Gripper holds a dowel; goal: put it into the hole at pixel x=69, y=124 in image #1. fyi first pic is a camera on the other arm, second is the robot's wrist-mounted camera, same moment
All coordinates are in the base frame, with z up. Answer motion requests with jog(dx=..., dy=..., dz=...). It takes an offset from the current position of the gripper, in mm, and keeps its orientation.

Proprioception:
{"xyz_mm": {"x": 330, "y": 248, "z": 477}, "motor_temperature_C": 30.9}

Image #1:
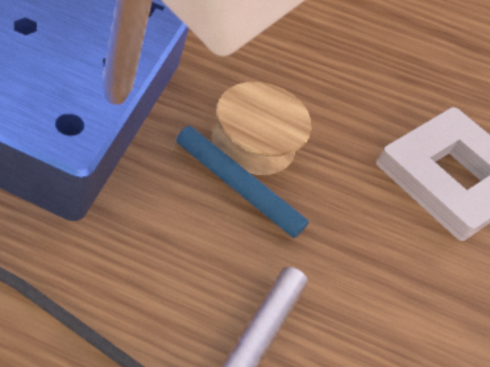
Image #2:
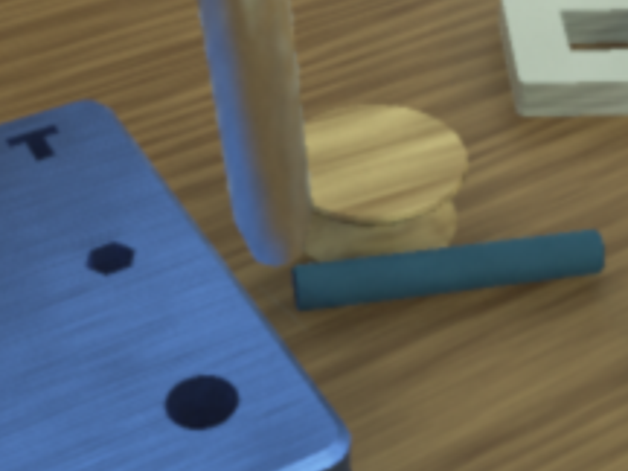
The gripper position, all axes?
{"x": 330, "y": 248, "z": 477}
